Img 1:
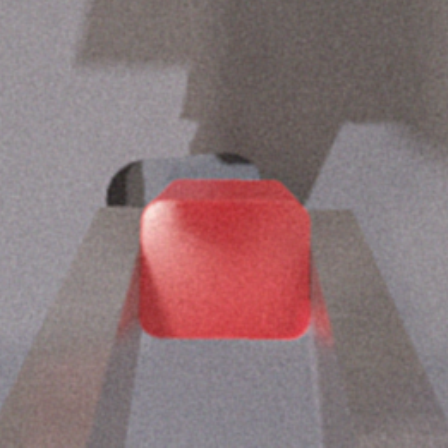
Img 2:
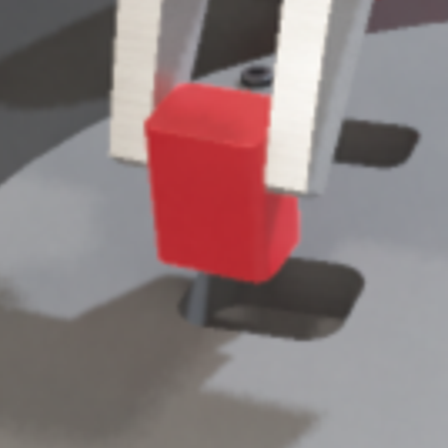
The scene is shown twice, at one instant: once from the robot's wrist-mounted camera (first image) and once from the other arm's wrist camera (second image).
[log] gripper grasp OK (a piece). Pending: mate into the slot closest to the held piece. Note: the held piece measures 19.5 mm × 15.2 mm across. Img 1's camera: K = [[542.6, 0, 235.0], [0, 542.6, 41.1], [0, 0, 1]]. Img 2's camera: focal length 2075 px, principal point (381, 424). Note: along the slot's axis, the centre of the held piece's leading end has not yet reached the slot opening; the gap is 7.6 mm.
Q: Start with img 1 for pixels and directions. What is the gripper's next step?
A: Roll the piece 6° counterclockwise, as seen from its tail end. Shift the piece 6.6 mm left. Then slide it straight in.
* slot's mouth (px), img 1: (187, 224)
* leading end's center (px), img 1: (225, 228)
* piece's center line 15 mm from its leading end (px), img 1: (225, 250)
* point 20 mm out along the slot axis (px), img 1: (176, 253)
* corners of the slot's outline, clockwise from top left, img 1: (103, 163), (260, 149), (272, 286), (111, 302)
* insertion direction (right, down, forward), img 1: [-0.02, 0.14, 0.99]
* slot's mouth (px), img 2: (272, 294)
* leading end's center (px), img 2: (229, 248)
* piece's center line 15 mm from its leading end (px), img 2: (222, 165)
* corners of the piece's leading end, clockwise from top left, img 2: (194, 213), (305, 235), (265, 285), (151, 262)
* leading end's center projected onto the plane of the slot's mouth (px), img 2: (232, 289)
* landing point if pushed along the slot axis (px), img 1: (225, 219)

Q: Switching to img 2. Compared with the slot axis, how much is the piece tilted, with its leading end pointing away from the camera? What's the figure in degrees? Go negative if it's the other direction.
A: +1

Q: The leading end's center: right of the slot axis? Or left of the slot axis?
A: left

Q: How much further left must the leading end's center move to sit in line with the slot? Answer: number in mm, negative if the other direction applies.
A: -6.3

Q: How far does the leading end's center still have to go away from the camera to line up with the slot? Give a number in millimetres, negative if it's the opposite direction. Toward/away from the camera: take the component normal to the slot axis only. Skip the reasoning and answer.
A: -2.2

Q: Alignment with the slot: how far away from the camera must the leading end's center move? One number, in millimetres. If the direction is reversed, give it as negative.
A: -2.2
